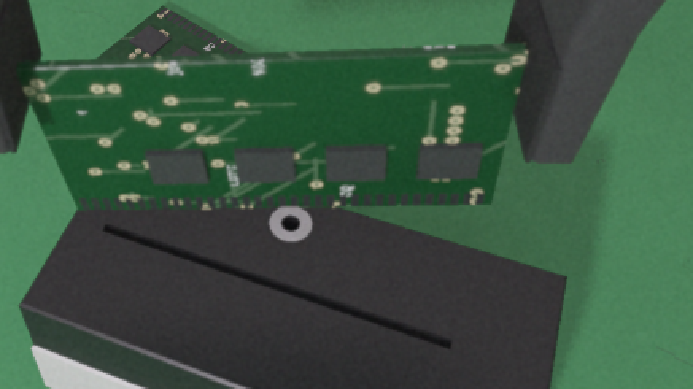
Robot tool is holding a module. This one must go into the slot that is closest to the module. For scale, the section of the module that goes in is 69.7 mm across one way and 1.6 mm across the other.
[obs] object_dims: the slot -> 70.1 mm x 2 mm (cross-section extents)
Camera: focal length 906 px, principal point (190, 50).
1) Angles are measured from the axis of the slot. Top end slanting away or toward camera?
toward
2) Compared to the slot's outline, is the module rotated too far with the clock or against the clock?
against
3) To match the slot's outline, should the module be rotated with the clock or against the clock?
with
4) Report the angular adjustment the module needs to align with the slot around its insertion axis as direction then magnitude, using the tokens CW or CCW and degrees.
CW 19.1
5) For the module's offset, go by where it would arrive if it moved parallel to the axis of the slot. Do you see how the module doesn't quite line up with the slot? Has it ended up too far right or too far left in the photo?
It's ended up too far right.
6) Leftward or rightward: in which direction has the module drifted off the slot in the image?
Rightward
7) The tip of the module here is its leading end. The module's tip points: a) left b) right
b
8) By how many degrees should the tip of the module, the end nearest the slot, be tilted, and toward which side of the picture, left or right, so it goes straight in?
3.8° to the left
